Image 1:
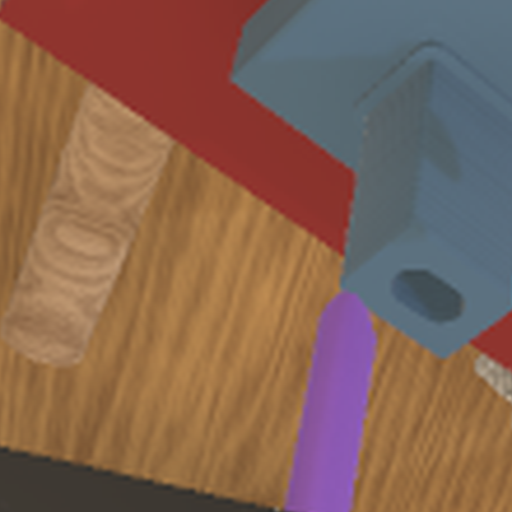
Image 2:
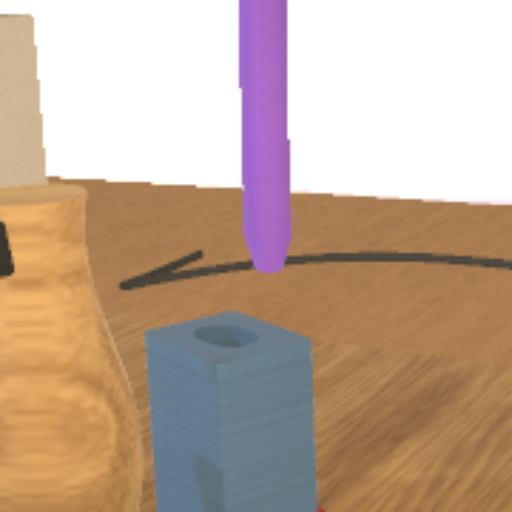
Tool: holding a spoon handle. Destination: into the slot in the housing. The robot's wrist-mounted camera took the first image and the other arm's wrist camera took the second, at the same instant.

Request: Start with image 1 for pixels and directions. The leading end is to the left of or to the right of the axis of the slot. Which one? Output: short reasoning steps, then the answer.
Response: Leading end at [352, 306], slot at [427, 296]
Gap along the axis ≈ 12.0 mm
Pushed straight in, it lands at [362, 241]
Its miss has a component of 72.3 px to the left
Scale that way ≈ 7.7 px/mm
Offset = 72.3 / 7.7 = 9.4 mm
Answer: left
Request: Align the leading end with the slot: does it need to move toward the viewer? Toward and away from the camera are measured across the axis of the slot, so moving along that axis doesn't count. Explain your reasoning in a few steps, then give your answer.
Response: Image 1: leading end at [352, 306], slot at [427, 296]
Image 2: leading end at [268, 267], slot at [226, 335]
Let g be the gap along the axis, d the offset away from image 1's camera, and s the offset to the right in image 1
s ≈ -9.4 mm
In image 1 it looks 2.5 mm out along the axis: 0.69 g + 0.72 d + 0.02 s = 2.5
In image 2 it looks 8.2 mm out along the axis: 0.95 g + 0.27 d + 0.11 s = 8.2
Solving: g = 11.9 mm, d = -7.7 mm
Answer: no
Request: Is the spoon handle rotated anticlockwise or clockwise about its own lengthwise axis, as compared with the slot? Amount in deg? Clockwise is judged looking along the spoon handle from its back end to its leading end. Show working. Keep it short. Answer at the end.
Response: Across its leading end, its midline runs from [341, 309] to [362, 303]
Matched to the slot, that would run from [344, 312] to [359, 300]
So it's rolled about 22° clockwise
Answer: 22 degrees clockwise
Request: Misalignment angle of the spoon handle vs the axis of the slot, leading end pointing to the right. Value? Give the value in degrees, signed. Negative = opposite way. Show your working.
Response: Leading end at [352, 306]
20 mm back along its center line: [331, 427]
If it were straight, that would be at [333, 425]
The difference has a component of 2.0 px to the left
At about 8.71 px/mm, that's 2.0 / 8.71 = 0.2 mm
Its back end leans asin(0.2 / 20) = 1° that way, so its leading end points to the right
Answer: 1
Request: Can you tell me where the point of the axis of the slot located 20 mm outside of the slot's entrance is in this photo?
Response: [415, 406]
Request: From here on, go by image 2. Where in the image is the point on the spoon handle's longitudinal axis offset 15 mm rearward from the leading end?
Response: [265, 149]
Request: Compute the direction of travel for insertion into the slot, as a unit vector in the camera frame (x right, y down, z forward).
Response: [0.06, 0.97, 0.24]
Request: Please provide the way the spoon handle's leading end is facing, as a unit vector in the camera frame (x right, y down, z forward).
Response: [0.04, 0.97, 0.23]
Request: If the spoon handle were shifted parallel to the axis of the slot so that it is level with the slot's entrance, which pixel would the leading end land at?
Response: [271, 358]
